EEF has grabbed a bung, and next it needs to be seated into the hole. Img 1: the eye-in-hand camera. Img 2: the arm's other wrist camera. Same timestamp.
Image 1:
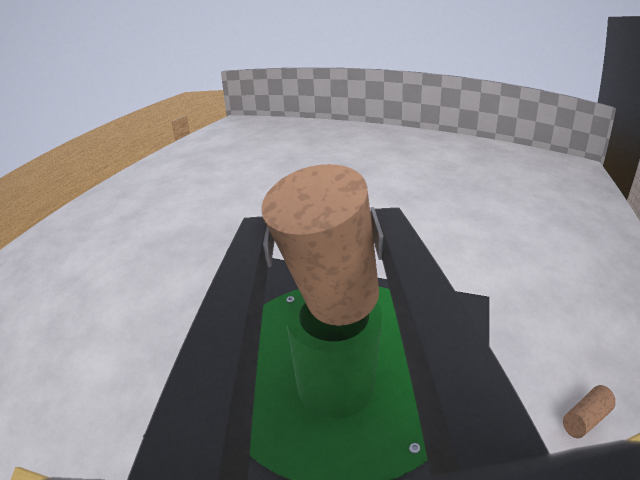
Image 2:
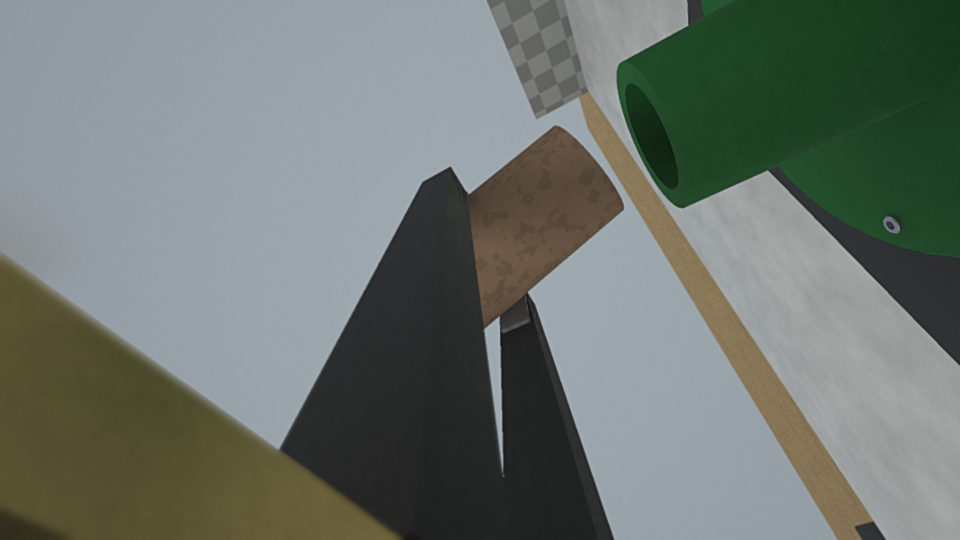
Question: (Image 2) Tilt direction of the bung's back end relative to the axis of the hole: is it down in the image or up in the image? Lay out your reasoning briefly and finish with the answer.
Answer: Leading end at [587, 169]
30 mm back along its center line: [487, 251]
If it were straight, that would be at [473, 225]
The difference has a component of 29.5 px down in the image
At about 4.12 px/mm, that's 29.5 / 4.12 = 7.2 mm
Its back end leans asin(7.2 / 30) = 14° that way, so its leading end points up in the image
=> Down
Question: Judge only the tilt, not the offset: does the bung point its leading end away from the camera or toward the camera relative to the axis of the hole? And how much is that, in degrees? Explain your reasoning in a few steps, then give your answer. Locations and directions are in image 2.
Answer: If it were straight, the bung would be seen about 85° from end-on
It's seen about 80° from end-on
Its back end leans 85 - 80 = 5° toward the camera, so its leading end points away from the camera
=> 5 degrees away
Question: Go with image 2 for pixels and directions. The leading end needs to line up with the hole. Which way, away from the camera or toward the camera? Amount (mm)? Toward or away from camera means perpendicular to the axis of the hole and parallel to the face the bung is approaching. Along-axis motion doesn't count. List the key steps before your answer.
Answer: Image 2: leading end at [587, 169], hole at [650, 137]
Image 1: leading end at [342, 294], hole at [334, 314]
Let g be the gap along the axis, d the offset away from image 2's camera, and s the offset downward in image 2
s ≈ 0.0 mm
In image 2 it looks 14.4 mm out along the axis: 0.97 g + 0.23 d = 14.4
In image 1 it looks 7.0 mm out along the axis: 0.7 g + 0.64 d - 0.32 s = 7.0
Solving: g = 16.5 mm, d = -7.2 mm
=> 7.2 mm away
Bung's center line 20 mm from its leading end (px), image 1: [331, 255]
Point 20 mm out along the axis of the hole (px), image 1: [332, 274]
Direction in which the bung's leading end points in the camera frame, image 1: [0.22, 0.69, 0.69]
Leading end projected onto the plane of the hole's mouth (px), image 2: [657, 134]
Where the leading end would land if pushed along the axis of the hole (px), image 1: [342, 326]
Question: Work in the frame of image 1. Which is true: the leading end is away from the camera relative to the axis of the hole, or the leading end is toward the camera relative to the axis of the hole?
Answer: Toward
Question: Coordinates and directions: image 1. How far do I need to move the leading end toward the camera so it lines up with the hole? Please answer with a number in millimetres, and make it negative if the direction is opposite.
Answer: -6.1
